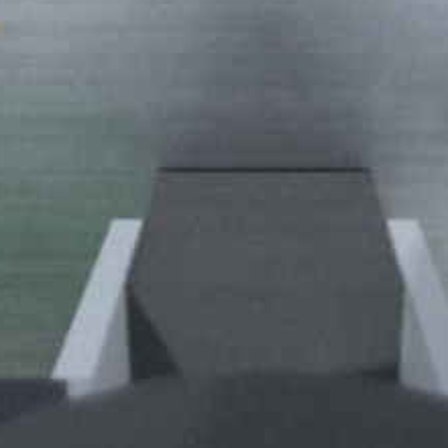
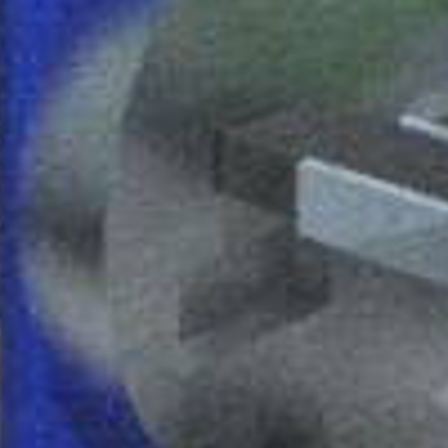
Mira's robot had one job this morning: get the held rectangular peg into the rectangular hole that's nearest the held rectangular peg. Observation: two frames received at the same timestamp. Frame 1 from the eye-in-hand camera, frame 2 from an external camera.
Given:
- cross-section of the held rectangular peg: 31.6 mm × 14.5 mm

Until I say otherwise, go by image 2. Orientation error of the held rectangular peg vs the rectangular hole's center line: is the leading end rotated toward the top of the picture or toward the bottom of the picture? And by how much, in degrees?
0.0°
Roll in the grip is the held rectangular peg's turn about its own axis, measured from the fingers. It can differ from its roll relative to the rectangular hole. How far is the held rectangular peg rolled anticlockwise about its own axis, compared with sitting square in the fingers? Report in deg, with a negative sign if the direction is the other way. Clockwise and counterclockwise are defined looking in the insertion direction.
0.0
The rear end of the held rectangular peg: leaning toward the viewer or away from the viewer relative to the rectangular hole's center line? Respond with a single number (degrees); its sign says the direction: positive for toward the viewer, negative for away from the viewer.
-0.1
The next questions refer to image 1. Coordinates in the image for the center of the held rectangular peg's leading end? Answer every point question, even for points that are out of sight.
(264, 218)
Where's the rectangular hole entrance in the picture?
(264, 215)
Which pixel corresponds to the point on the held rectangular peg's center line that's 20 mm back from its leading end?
(264, 265)
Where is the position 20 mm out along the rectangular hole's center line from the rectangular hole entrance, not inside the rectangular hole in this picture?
(264, 261)
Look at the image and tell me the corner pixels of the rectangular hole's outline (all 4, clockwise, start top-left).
(158, 167), (371, 167), (367, 261), (161, 261)
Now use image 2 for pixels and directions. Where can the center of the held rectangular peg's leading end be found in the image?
(265, 144)
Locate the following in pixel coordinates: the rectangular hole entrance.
(259, 143)
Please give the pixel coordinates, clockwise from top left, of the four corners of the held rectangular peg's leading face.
(220, 133), (309, 97), (308, 156), (220, 193)
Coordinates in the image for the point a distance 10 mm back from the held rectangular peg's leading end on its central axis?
(299, 156)
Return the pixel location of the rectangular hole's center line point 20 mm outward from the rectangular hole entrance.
(327, 166)
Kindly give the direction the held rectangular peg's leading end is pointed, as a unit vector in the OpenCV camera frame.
[-0.70, -0.15, 0.70]
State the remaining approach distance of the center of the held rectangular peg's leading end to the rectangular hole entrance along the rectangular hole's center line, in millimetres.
1.9 mm
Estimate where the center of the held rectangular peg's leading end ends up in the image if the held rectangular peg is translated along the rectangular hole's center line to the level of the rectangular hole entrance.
(259, 142)
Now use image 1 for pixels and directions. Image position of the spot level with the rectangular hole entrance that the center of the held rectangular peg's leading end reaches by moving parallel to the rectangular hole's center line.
(264, 214)
